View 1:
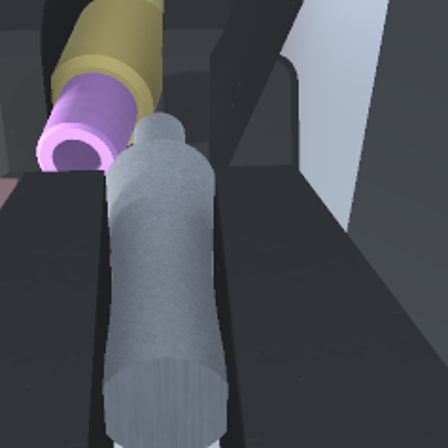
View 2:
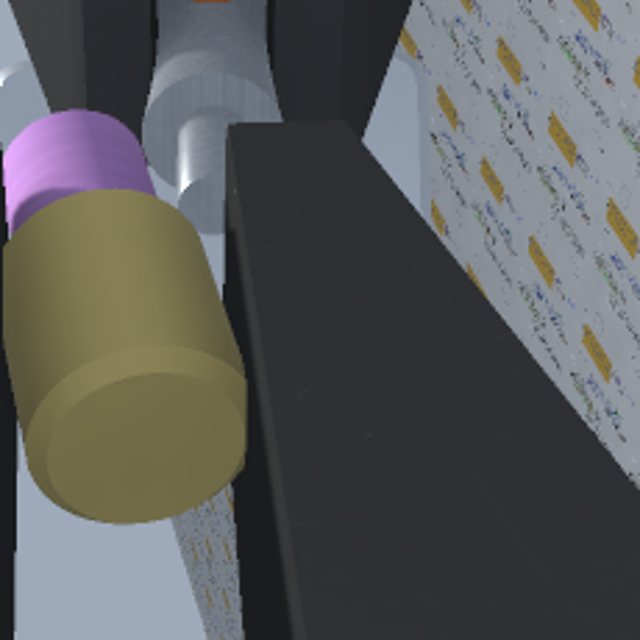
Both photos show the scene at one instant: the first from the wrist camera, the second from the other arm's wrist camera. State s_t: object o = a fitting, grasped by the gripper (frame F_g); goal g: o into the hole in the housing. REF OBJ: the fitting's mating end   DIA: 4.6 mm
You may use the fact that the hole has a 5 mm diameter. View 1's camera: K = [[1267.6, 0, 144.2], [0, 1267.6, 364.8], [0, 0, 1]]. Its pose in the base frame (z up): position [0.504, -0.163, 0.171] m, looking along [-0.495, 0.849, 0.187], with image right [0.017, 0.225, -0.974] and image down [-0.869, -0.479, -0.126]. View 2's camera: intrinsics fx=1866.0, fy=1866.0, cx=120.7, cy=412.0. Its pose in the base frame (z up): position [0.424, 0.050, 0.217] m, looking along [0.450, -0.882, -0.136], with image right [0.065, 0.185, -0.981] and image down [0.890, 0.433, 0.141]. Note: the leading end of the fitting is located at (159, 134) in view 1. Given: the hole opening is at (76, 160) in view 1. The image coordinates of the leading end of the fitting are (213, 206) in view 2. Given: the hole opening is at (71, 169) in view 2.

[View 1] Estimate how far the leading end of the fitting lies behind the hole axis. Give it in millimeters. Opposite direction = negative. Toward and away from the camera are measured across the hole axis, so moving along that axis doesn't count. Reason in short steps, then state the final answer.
Leading end at (159, 134), hole at (76, 160)
Gap along the axis ≈ 5.9 mm
Pushed straight in, it lands at (170, 98)
Its miss has a component of 92.0 px toward the viewer
Scale that way ≈ 8.65 px/mm
Offset = 92.0 / 8.65 = 10.6 mm
Answer: -10.6
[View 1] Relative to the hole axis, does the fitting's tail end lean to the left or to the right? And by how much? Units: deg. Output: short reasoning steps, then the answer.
Leading end at (159, 134)
30 mm back along its center line: (164, 356)
If it were straight, that would be at (81, 366)
The difference has a component of 72.3 px to the right
At about 13.91 px/mm, that's 72.3 / 13.91 = 5.2 mm
Its tail end leans asin(5.2 / 30) = 10° that way, so its leading end points to the left
Answer: Right, 10°
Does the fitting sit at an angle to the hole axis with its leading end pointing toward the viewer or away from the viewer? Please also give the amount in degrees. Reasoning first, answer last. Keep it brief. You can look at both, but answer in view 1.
Leading end at (159, 134)
30 mm back along its center line: (164, 356)
If it were straight, that would be at (81, 366)
The difference has a component of 32.2 px toward the viewer
At about 9.77 px/mm, that's 32.2 / 9.77 = 3.3 mm
Its tail end leans asin(3.3 / 30) = 6° that way, so its leading end points away from the viewer
Answer: Away, 6°
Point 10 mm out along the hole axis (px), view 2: (47, 78)
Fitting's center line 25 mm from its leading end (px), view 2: (211, 20)
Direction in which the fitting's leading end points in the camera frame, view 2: [-0.03, 0.63, -0.78]
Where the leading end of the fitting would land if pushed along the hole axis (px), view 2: (233, 261)
